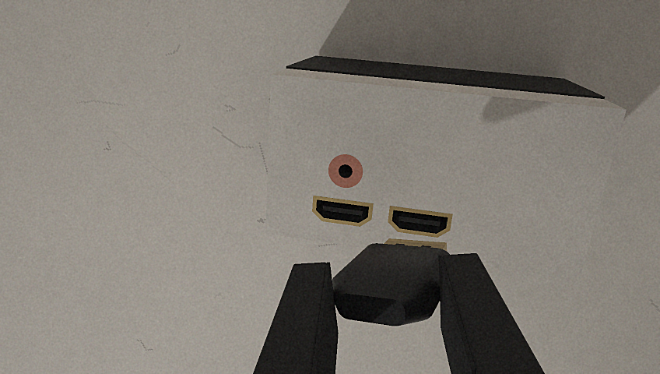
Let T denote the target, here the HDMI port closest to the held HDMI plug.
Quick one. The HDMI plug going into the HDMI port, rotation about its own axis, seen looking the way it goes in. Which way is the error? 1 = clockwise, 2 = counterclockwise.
2
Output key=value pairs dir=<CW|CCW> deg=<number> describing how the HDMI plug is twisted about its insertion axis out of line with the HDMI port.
dir=CCW deg=10
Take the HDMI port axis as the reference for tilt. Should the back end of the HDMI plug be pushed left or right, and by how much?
Right, 14°
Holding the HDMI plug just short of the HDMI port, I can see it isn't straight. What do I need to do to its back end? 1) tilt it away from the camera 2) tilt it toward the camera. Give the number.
1
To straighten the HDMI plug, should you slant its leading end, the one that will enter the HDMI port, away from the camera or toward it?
toward
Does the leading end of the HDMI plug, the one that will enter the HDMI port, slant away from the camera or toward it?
away
